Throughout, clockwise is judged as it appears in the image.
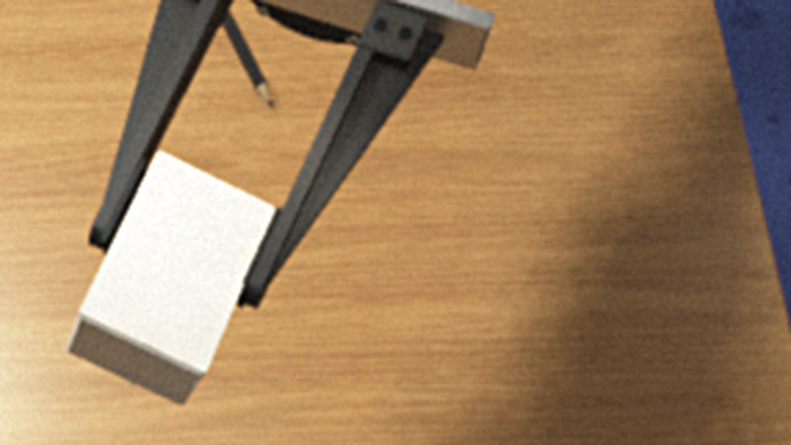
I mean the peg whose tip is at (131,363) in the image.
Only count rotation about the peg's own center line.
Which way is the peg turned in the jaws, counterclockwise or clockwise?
Clockwise
